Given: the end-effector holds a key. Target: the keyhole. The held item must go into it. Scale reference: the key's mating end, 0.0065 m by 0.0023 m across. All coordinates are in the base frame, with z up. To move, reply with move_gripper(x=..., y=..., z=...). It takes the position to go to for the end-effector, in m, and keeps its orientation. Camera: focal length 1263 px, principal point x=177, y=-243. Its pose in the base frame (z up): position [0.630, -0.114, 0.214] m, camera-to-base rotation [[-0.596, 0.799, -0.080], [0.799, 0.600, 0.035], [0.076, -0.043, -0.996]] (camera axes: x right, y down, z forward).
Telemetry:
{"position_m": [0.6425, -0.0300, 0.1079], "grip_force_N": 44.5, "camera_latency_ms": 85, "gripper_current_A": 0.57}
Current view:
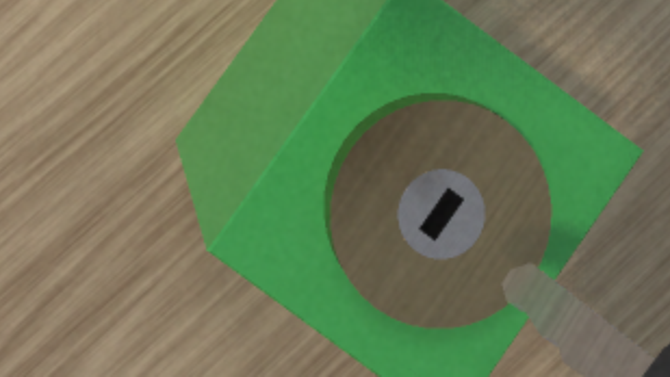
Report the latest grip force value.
44.5 N

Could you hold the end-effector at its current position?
move_gripper(x=0.6425, y=-0.0300, z=0.1079)

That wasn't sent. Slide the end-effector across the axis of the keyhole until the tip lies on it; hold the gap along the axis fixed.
move_gripper(x=0.6427, y=-0.0340, z=0.1079)
